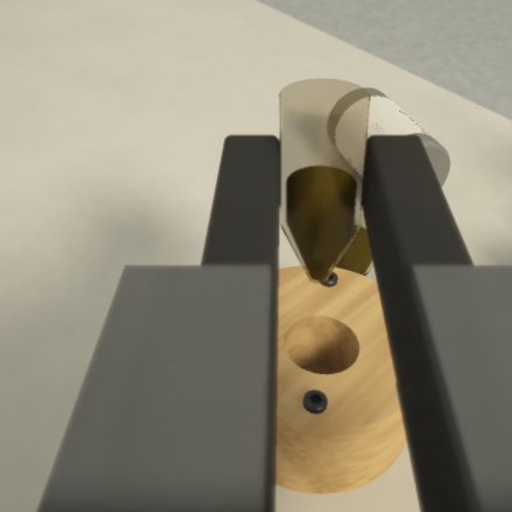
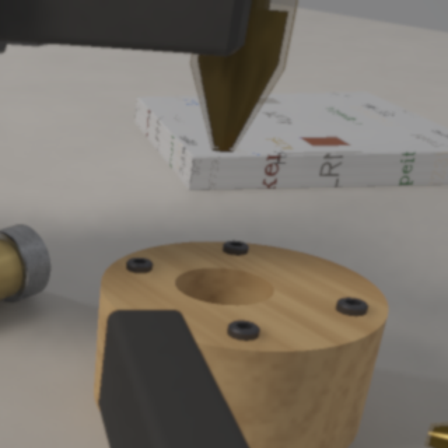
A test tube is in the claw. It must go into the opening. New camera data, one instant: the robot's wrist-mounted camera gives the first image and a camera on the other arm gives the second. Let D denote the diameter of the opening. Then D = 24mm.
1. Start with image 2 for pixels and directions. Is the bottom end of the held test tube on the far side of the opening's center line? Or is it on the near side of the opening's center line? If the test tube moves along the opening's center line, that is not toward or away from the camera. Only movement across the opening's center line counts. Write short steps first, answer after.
Image 2: bottom at x=222, y=150, opening at x=223, y=285
Image 1: bottom at x=317, y=277, opening at x=321, y=343
Let g be the gap along the axis, d the offset away from image 2's camera, and s the offset to the right in image 2
s ≈ -4.6 mm
In image 2 it looks 31.7 mm out along the axis: 0.92 g + 0.38 d = 31.7
In image 1 it looks -3.7 mm across the axis (right is positive): -0.96 d - 0.29 s = -3.7
Solving: g = 32.3 mm, d = 5.2 mm
Final answer: far side
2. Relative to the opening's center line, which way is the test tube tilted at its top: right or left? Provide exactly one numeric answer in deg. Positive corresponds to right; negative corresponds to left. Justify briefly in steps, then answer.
Bottom at x=222, y=150
20 mm back along its center line: x=237, y=61
If it were straight, that would be at x=234, y=61
The difference has a component of 3.1 px right
At about 4.6 px/mm, that's 3.1 / 4.6 = 0.7 mm
Its top leans asin(0.7 / 20) = 2° that way, so its bottom points left
Final answer: +2
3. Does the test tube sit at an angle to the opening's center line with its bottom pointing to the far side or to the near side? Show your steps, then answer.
If it were straight, the test tube would be seen about 76° from end-on
It's seen about 80° from end-on
Its top leans 80 - 76 = 4° to the far side, so its bottom points to the near side
Final answer: near side
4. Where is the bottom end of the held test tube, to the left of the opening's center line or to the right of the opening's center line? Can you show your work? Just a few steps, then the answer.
Bottom at x=222, y=150, opening at x=223, y=285
Gap along the axis ≈ 32.2 mm
Pushed straight in, it lands at x=205, y=276
Its miss has a component of 19.0 px left
Scale that way ≈ 4.1 px/mm
Offset = 19.0 / 4.1 = 4.6 mm
Final answer: left
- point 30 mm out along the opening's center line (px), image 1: x=332, y=271
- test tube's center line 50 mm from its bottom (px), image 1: x=323, y=112
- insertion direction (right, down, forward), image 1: [-0.07, 0.84, 0.54]
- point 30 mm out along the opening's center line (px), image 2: x=241, y=166
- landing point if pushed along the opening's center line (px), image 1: x=307, y=356
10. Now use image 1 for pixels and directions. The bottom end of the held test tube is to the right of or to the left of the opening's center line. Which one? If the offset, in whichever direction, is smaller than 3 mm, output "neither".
left
